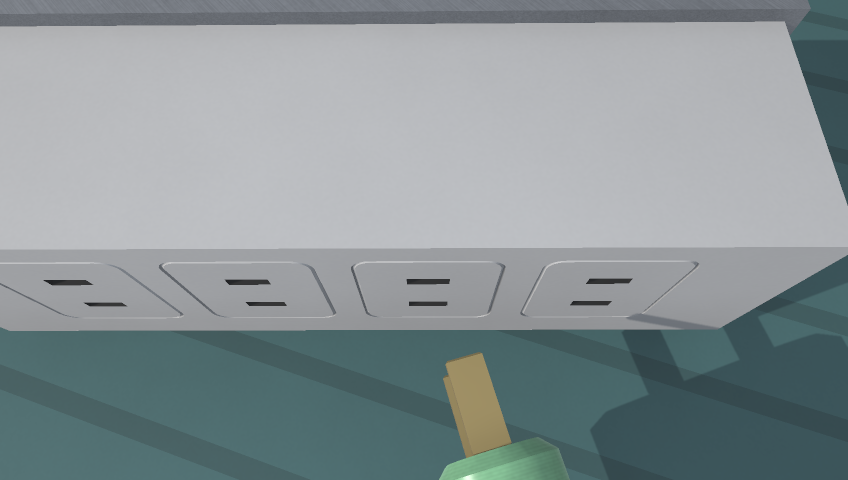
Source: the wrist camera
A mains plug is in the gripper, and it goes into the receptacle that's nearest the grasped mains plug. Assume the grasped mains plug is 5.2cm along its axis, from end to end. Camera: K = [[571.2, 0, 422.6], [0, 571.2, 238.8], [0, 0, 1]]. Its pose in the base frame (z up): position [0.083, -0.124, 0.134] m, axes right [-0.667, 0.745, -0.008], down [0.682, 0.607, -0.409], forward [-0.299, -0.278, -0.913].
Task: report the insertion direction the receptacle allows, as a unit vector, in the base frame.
[-0.74, -0.67, 0.00]
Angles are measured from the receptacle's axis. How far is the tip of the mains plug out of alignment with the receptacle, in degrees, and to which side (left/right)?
16 degrees, left
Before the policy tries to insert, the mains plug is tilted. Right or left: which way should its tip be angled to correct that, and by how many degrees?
Right, 16 degrees
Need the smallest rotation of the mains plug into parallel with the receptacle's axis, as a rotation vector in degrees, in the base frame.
[0, 0, -16]
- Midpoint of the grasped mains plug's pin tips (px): (460, 365)
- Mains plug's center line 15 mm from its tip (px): (487, 451)
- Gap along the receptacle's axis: 13.3 mm
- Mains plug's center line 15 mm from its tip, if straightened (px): (463, 455)
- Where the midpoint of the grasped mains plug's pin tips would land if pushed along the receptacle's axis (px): (458, 293)
